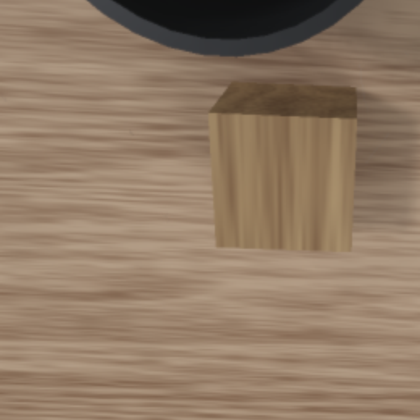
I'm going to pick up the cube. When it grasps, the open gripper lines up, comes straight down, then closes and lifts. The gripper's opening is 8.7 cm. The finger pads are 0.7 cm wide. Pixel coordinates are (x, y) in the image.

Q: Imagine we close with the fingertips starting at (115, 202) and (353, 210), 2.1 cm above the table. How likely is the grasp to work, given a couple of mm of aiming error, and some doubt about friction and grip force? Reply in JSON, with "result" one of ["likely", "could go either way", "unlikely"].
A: {"result": "could go either way"}
